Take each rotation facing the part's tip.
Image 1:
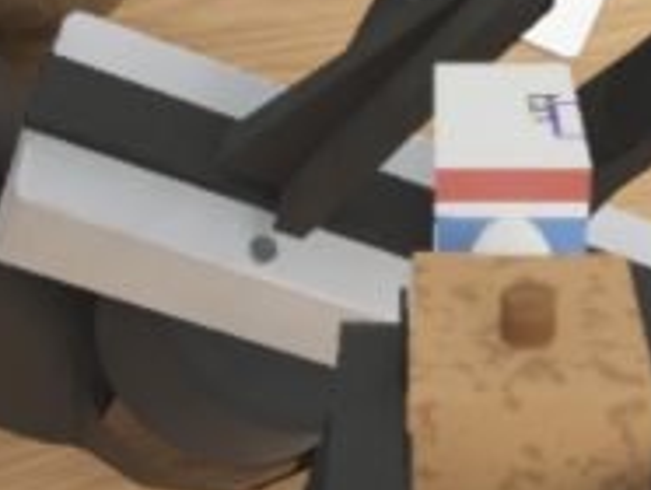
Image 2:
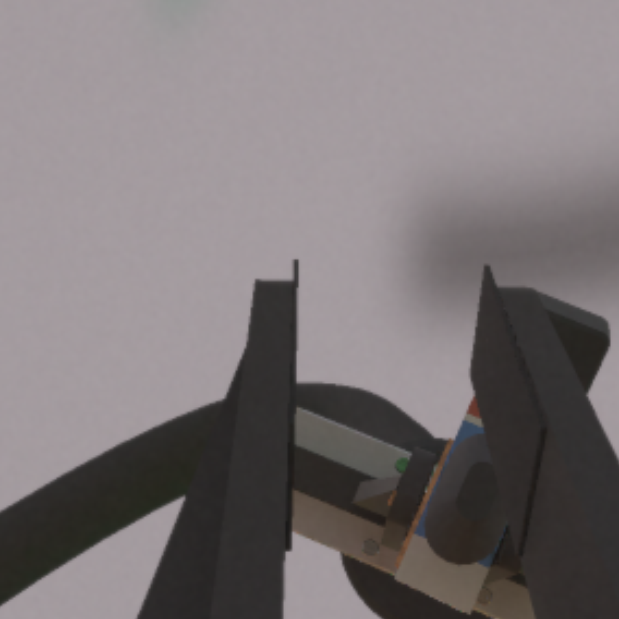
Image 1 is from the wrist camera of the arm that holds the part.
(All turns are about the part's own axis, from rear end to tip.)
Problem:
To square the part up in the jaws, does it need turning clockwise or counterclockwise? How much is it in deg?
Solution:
2.3° counterclockwise
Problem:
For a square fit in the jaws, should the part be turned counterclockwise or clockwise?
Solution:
Counterclockwise
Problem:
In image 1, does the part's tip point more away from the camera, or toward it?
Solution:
Away
